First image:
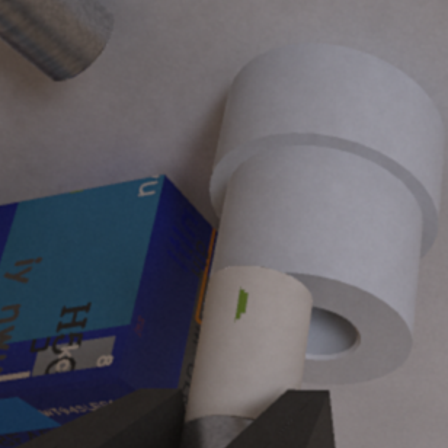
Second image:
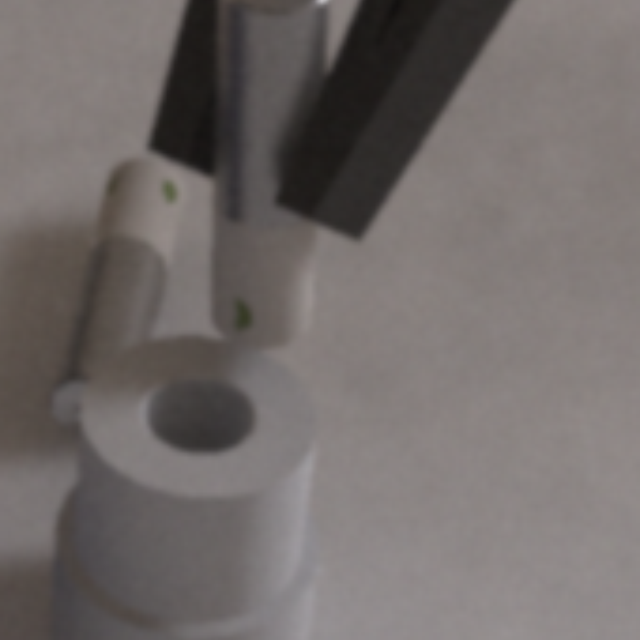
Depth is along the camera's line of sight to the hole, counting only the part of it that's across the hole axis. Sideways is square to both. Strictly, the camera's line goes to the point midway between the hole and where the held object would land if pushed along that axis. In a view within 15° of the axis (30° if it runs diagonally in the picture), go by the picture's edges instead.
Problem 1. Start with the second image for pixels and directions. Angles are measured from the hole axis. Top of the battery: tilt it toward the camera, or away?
Away
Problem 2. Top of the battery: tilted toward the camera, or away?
Toward
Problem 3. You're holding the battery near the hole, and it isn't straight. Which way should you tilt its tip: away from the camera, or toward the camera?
toward
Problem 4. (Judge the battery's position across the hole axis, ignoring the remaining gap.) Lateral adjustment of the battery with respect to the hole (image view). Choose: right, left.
Left
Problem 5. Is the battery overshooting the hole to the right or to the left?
right
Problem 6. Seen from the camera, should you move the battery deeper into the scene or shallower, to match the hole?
Shallower
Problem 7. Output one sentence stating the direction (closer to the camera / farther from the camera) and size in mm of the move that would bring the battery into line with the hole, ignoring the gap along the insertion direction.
Move it 12.4 mm closer to the camera.
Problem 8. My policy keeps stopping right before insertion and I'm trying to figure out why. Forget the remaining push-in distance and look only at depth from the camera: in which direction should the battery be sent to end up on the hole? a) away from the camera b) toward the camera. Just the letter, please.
b
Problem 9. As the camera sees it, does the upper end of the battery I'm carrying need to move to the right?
Yes
